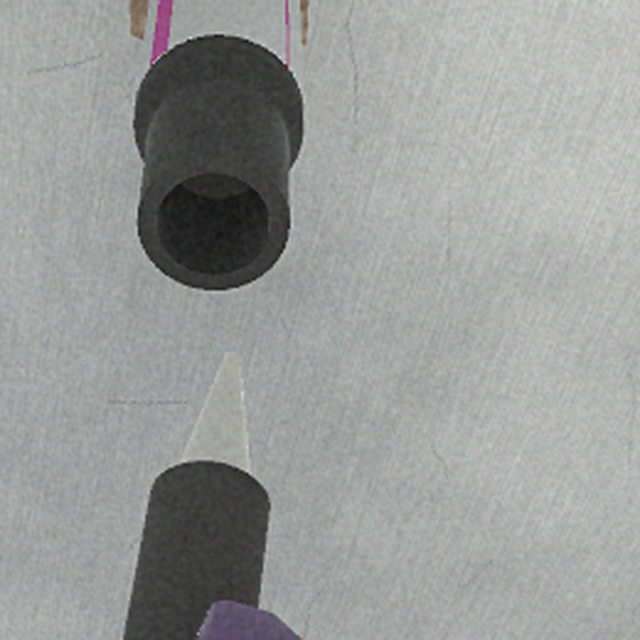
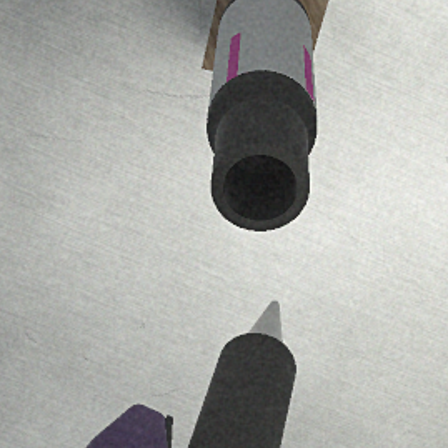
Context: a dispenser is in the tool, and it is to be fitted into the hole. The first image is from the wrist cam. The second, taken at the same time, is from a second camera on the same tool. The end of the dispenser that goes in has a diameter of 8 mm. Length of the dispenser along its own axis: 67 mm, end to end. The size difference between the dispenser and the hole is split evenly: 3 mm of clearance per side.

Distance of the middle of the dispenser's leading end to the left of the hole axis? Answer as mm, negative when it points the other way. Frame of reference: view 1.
-3
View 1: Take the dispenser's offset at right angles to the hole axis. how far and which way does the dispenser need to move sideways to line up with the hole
3 mm left
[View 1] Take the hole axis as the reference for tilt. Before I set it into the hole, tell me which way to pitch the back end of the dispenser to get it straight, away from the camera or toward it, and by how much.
Toward the camera by 9.0°
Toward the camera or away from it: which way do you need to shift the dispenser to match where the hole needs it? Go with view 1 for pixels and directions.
Away
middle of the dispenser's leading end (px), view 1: (232, 357)
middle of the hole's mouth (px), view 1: (213, 225)
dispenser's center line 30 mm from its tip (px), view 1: (197, 582)
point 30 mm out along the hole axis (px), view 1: (205, 367)
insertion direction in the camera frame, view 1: [0.03, -0.67, 0.74]
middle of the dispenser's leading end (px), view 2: (274, 304)
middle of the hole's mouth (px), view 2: (260, 188)
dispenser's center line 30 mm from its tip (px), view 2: (247, 403)
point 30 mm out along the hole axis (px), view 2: (257, 275)
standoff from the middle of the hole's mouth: 33 mm
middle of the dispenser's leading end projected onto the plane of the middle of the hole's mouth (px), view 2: (275, 205)
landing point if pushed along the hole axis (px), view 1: (237, 198)
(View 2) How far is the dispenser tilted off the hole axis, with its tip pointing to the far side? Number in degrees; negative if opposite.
6.9
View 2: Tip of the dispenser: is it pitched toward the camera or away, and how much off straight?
Away, 6.9°
